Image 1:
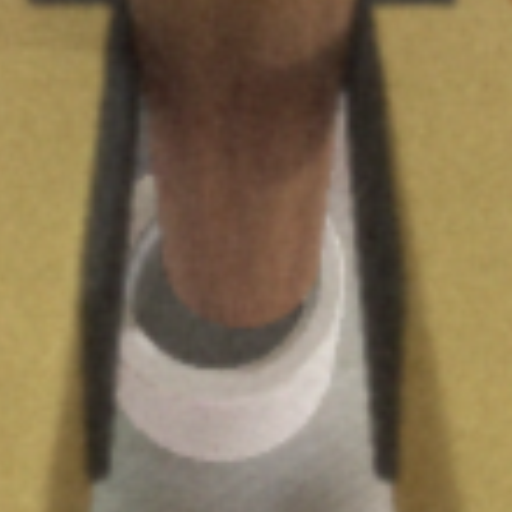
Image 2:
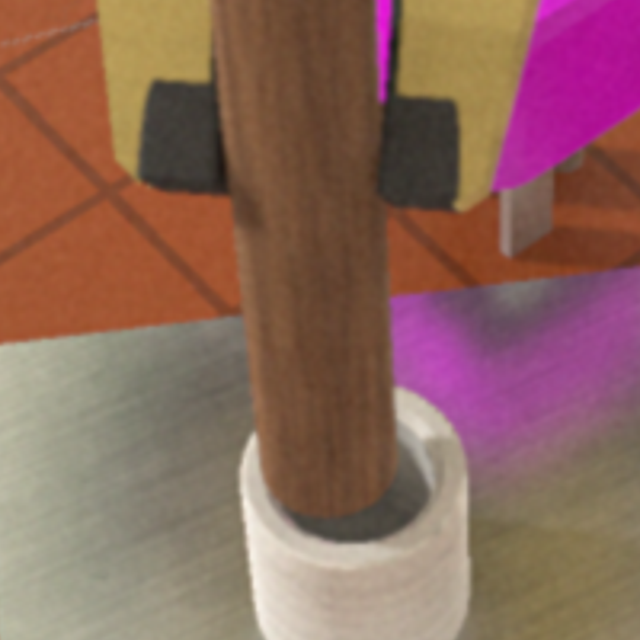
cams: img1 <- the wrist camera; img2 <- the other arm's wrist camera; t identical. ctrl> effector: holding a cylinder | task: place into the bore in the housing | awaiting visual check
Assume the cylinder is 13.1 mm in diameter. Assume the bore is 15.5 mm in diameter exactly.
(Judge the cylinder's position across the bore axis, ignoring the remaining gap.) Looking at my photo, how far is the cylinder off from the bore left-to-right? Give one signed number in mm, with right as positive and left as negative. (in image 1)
+2.1 mm

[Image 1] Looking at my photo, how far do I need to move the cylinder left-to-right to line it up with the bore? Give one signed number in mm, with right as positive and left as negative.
-2.1 mm

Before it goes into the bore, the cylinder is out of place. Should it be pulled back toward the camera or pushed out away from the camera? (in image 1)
Pulled back
